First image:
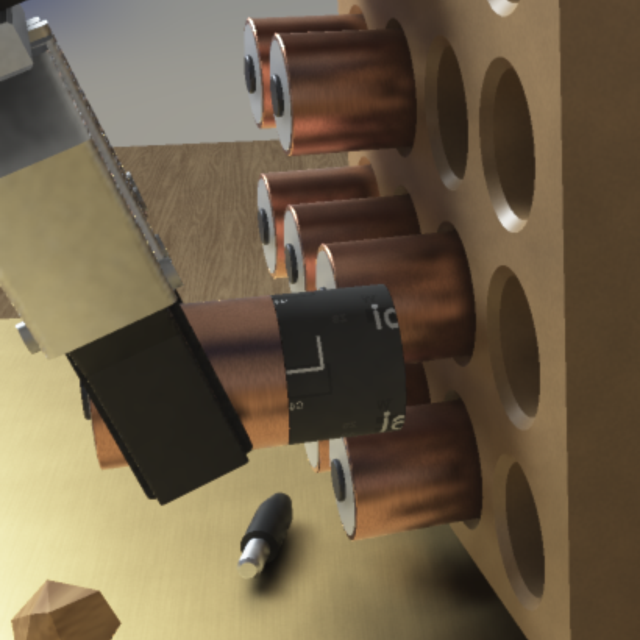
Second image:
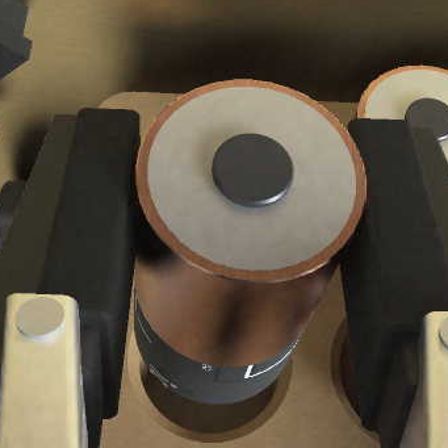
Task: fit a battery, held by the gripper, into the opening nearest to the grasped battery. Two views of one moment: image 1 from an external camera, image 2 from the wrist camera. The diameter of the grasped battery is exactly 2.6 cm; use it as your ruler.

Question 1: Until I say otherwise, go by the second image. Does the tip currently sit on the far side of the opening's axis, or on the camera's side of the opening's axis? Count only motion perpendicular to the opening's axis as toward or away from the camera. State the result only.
Camera's side

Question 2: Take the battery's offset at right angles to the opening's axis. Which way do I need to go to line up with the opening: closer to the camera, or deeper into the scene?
Deeper into the scene.
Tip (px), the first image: (392, 356)
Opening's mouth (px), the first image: (511, 348)
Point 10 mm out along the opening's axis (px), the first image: (459, 355)
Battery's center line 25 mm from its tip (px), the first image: (246, 373)
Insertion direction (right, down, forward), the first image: [0.92, -0.13, 0.37]
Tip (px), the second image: (214, 323)
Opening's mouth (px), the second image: (210, 357)
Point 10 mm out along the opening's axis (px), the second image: (211, 339)
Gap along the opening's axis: 22.2 mm
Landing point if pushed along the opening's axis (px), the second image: (210, 364)
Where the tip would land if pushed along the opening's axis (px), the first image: (511, 340)

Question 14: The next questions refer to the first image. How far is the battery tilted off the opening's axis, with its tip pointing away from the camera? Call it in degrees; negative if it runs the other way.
-3
